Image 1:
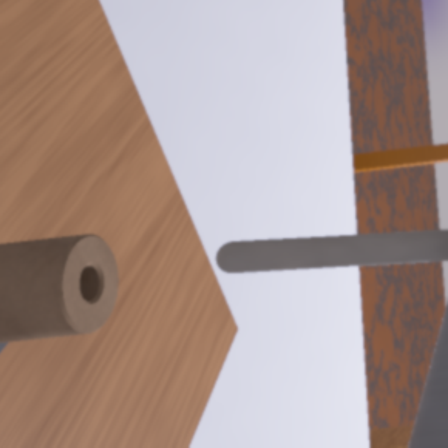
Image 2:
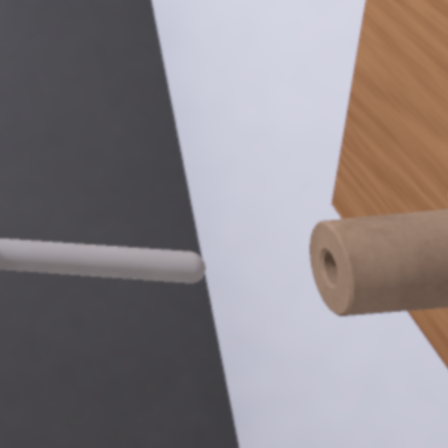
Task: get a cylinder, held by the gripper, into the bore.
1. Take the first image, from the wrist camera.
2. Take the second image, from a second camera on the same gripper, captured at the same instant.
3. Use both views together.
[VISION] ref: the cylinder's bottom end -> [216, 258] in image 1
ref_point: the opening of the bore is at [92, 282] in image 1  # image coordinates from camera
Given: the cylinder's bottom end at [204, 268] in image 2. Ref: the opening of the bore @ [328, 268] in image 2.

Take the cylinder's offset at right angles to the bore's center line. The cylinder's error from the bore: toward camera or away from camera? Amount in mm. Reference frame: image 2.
Away from camera, 1.8 mm.
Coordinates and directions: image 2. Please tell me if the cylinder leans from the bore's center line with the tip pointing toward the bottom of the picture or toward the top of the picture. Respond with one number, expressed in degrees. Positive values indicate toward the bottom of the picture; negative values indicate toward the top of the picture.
+9
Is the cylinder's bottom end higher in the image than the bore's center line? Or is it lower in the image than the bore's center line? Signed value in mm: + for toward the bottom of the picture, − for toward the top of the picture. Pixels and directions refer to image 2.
-1.7
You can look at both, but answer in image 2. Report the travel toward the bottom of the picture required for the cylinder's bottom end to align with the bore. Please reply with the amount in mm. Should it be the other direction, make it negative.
+1.7
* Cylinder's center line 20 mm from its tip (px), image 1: [349, 250]
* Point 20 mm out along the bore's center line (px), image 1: [221, 268]
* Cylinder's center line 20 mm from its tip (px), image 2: [79, 259]
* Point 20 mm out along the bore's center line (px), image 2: [199, 279]
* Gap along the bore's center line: 18.4 mm
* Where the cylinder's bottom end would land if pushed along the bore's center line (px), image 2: [321, 258]
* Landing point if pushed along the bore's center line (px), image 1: [99, 271]
